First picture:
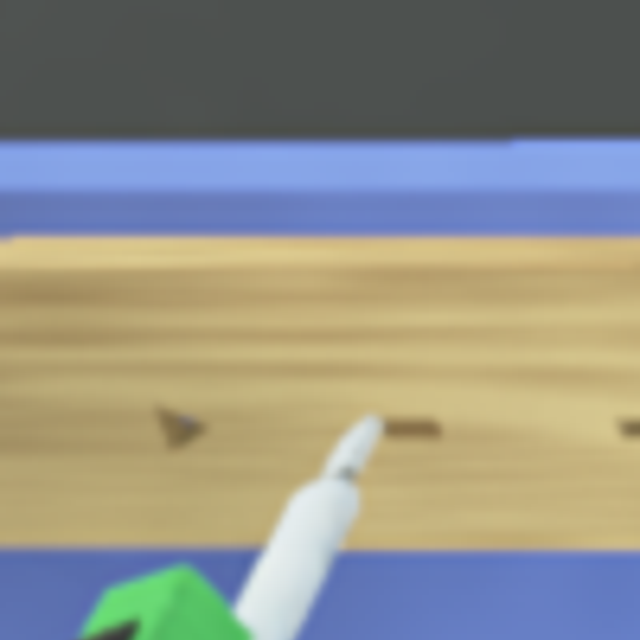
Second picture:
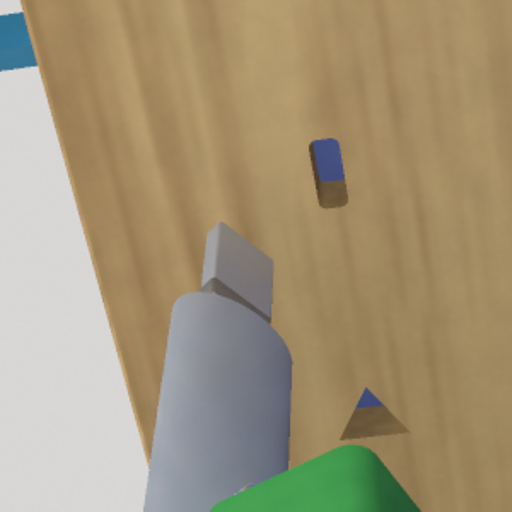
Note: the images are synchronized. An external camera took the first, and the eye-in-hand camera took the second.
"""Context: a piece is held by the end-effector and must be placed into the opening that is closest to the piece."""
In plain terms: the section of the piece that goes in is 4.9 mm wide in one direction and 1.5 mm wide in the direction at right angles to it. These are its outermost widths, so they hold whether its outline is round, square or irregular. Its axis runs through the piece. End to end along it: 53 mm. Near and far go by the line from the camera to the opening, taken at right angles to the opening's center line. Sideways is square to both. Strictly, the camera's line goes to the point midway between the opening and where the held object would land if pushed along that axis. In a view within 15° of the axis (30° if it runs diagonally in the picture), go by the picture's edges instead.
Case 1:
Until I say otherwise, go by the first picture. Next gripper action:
Turn the piece 39° clockwise, as seen from its back end. Move the piece 3.6 mm right and 4.7 mm farther from the camera. Then slide it straight in.

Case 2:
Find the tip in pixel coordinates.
(362, 432)

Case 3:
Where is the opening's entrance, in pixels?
(411, 428)

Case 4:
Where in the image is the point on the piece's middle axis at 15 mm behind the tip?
(306, 542)

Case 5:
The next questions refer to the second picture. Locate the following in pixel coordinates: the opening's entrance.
(328, 173)

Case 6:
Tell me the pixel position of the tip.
(241, 247)

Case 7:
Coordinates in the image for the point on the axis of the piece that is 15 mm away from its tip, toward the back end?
(229, 382)

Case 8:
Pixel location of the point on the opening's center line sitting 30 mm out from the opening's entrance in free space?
(327, 443)

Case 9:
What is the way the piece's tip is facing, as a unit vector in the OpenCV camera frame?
[0.04, -0.56, 0.83]

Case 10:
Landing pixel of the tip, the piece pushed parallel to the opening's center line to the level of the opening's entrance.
(246, 188)

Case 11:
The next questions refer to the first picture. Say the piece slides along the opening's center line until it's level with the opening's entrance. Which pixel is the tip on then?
(390, 376)
